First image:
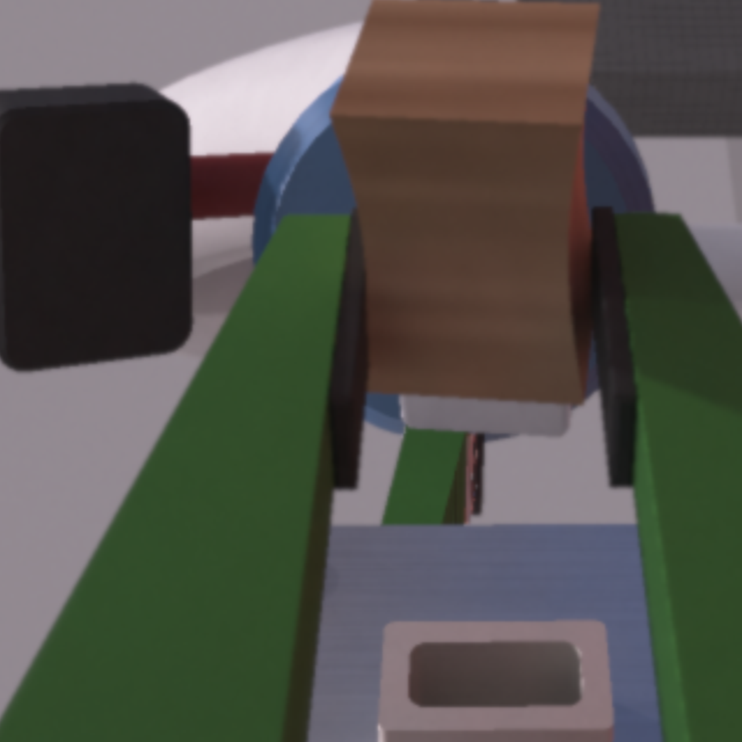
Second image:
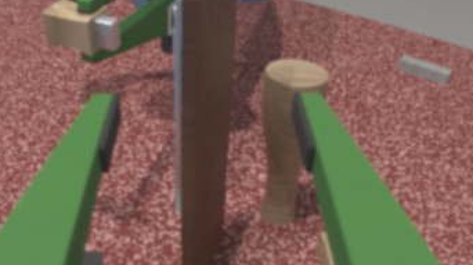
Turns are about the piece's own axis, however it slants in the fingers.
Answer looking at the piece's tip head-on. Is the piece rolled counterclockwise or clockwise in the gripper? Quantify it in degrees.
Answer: Counterclockwise, 8 degrees
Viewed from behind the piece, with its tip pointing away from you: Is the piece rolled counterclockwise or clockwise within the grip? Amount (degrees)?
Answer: Clockwise, 8 degrees
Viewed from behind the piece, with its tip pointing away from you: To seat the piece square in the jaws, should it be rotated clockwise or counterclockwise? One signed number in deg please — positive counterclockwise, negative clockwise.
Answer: 8
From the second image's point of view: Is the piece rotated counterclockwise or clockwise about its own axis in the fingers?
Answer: Counterclockwise
